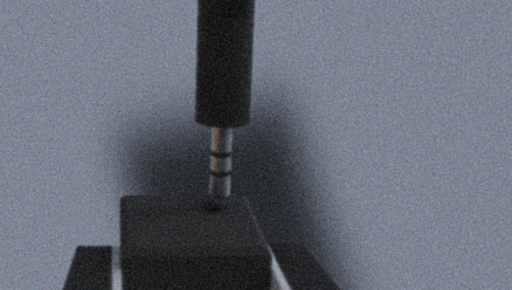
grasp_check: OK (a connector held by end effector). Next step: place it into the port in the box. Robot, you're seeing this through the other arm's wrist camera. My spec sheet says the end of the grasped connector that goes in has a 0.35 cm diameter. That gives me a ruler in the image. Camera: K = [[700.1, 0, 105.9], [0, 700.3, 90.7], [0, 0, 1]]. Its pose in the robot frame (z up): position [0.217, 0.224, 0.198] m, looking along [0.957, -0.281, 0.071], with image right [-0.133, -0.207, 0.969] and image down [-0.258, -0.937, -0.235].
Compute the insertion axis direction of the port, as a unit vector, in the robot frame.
[0.00, -0.98, -0.19]
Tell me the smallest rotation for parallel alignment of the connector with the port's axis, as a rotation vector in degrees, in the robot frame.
[-1, 0, 1]
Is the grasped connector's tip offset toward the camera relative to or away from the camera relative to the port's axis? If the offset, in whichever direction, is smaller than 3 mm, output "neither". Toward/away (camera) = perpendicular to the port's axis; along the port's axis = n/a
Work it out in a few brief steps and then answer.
Tip at (219, 196), port at (210, 208)
Gap along the axis ≈ 1.5 mm
Pushed straight in, it lands at (219, 203)
Its miss has a component of 4.8 px away from the camera
Scale that way ≈ 2.35 px/mm
Offset = 4.8 / 2.35 = 2.0 mm
Final answer: neither
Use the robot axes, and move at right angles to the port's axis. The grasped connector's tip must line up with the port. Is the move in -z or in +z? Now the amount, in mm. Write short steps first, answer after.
Move right ≈ -1.6 mm, along [-0.29, -0.19, 0.94]
Move away from the camera ≈ -2.1 mm, along [0.96, -0.06, 0.28]
z: -1.6 × 0.94 + -2.1 × 0.28 = -2.1 mm
Final answer: -z, 2.1 mm
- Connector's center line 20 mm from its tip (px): (223, 86)
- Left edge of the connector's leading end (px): (212, 195)
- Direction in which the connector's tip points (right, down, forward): [0.01, 0.97, 0.24]
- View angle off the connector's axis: 68°
